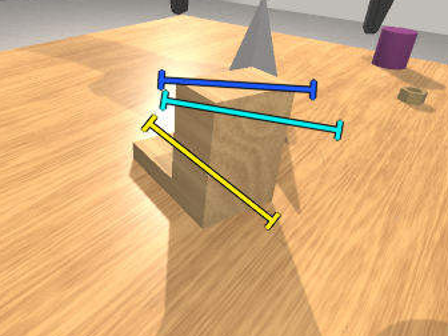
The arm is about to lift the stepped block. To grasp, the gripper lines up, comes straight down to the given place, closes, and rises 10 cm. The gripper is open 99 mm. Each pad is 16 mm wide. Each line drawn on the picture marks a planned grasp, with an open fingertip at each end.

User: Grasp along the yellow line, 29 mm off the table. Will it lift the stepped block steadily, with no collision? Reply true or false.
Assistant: true
